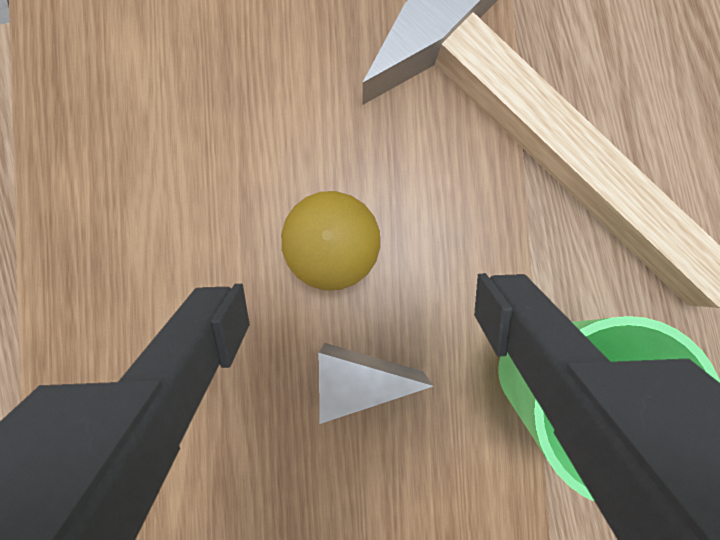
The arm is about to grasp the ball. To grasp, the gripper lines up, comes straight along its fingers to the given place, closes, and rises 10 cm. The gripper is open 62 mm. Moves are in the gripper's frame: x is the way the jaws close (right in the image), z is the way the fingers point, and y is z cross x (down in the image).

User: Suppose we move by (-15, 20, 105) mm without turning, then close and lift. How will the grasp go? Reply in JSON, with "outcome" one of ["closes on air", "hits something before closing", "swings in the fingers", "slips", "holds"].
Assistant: {"outcome": "holds"}

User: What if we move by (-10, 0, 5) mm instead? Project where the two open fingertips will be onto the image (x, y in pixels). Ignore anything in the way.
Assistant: (215, 297) and (435, 288)

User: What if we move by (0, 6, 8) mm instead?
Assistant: (256, 309) and (465, 301)
